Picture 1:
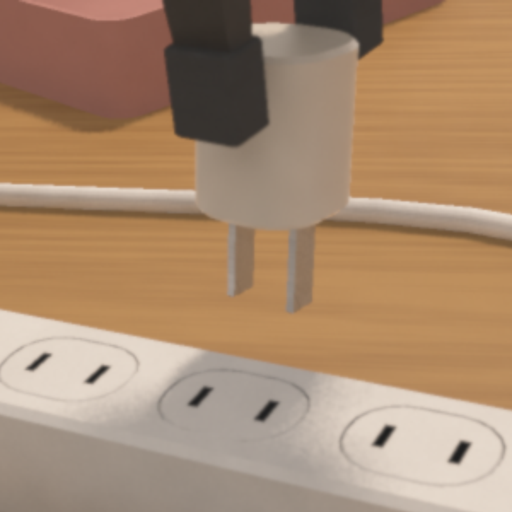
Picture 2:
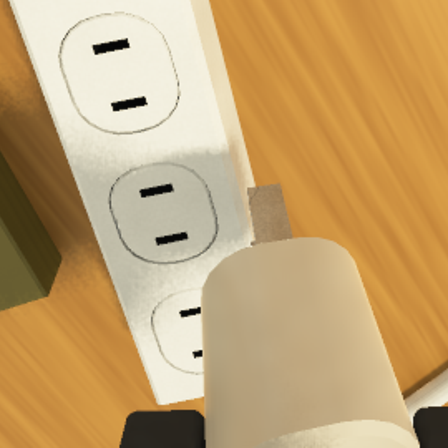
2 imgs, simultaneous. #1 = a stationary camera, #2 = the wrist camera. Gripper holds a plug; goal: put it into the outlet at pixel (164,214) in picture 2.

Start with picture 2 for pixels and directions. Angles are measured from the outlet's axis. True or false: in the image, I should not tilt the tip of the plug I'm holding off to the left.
True
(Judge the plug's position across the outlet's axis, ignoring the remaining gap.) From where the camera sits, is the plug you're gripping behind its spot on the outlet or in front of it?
In front
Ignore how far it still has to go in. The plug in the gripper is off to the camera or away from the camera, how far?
To the camera, 8.9 mm.
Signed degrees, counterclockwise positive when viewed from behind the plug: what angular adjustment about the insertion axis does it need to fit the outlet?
+9
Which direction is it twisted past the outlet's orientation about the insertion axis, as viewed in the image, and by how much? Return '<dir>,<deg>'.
clockwise,9
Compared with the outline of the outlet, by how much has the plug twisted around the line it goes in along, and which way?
Clockwise, 9°.
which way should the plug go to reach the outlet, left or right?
left
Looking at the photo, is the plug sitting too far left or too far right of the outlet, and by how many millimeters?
Too far right, 20.2 mm
